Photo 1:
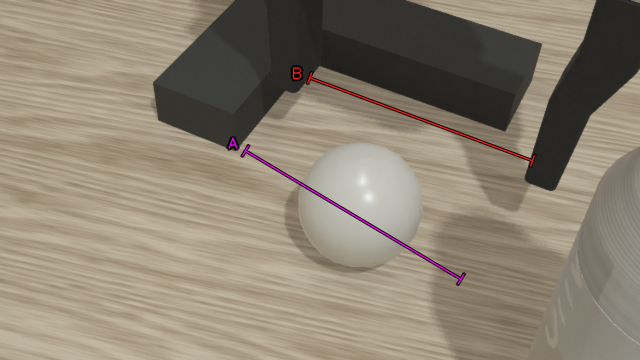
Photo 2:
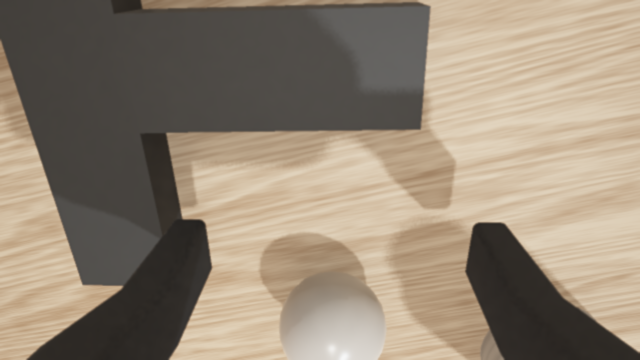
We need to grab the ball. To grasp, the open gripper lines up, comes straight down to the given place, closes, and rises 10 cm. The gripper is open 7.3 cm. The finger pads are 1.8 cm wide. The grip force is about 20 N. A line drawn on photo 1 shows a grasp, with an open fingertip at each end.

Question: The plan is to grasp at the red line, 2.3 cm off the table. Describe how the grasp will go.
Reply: The fingers miss it, and close on air.
